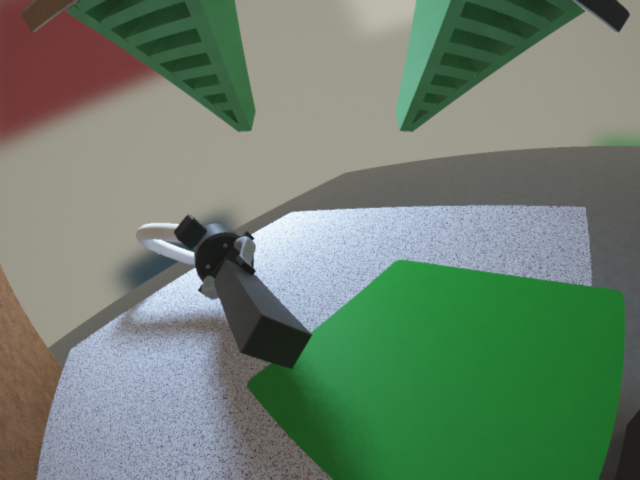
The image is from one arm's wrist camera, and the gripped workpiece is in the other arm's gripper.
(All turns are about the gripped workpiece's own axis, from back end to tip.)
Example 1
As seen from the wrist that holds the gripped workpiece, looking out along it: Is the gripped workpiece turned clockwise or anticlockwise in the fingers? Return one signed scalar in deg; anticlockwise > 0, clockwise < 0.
-11

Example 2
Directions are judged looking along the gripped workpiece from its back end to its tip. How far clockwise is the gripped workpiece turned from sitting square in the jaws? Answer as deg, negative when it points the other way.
11

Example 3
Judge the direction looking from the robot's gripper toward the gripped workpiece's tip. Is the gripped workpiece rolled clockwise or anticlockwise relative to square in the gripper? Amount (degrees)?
Clockwise, 11 degrees

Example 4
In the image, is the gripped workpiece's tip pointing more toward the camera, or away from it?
Toward

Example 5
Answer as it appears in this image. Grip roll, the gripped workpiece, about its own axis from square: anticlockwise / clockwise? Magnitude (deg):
Anticlockwise, 11 degrees
